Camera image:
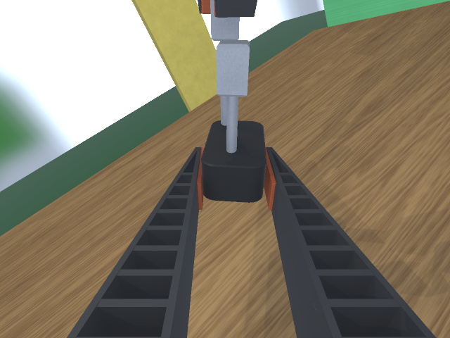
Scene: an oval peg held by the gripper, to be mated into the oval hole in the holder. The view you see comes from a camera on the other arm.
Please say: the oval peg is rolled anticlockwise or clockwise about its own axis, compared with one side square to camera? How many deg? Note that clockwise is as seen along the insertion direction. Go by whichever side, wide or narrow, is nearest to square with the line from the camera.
Unclear from this view: probably between 6 degrees clockwise and 24 degrees anticlockwise. I'd look again from closer, or from another side.
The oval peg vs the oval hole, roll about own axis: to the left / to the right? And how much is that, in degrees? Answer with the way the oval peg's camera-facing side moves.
Hard to tell from this view: somewhere between 11 degrees left and 20 degrees right. I'd look again from closer, or from another side.
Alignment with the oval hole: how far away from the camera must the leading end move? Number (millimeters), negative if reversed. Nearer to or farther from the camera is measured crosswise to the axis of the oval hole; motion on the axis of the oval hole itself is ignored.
-2.5
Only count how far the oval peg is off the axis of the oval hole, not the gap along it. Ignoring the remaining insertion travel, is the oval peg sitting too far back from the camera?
Yes.
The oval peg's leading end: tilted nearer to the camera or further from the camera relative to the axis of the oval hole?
further
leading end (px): (225, 121)
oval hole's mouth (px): (234, 125)
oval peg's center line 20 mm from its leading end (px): (225, 87)
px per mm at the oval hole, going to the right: 1.8
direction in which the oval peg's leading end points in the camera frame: [0.00, 0.78, 0.63]
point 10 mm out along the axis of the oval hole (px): (234, 108)
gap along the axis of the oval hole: 1.4 mm
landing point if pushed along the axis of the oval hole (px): (225, 124)
